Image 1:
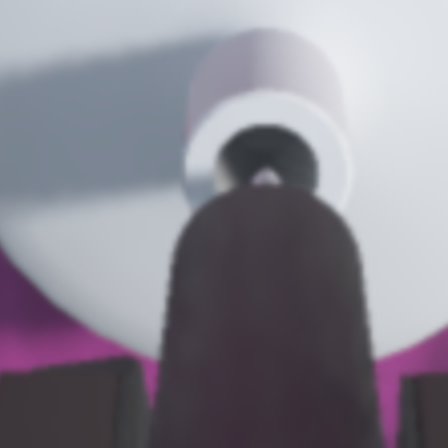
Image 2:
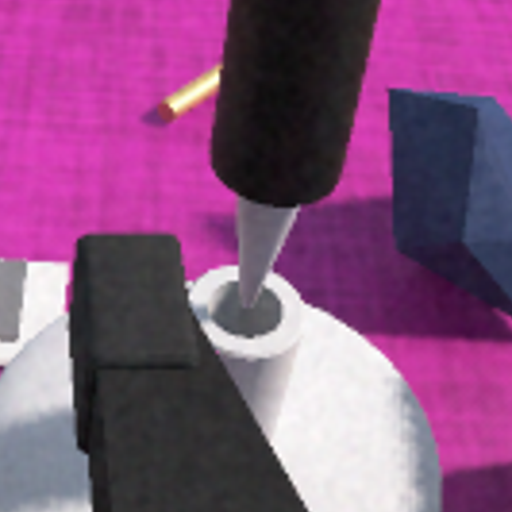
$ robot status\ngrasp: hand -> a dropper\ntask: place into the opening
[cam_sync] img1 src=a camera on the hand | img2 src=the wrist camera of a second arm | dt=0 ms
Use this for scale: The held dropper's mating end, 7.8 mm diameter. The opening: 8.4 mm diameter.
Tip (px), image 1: [266, 179]
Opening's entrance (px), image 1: [266, 173]
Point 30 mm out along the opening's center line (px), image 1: [266, 315]
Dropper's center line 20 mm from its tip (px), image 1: [266, 268]
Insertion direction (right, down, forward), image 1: [0.00, -0.14, 0.99]
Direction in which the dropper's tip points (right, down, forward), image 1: [0.00, -0.14, 0.99]
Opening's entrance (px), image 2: [245, 308]
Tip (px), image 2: [247, 302]
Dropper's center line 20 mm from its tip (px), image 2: [274, 165]
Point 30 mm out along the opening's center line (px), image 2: [288, 92]
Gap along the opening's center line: 1.0 mm
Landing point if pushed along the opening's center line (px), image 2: [245, 309]
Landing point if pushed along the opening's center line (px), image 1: [266, 175]
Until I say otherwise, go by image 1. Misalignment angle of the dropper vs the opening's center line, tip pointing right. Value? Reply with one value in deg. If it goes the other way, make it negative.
0
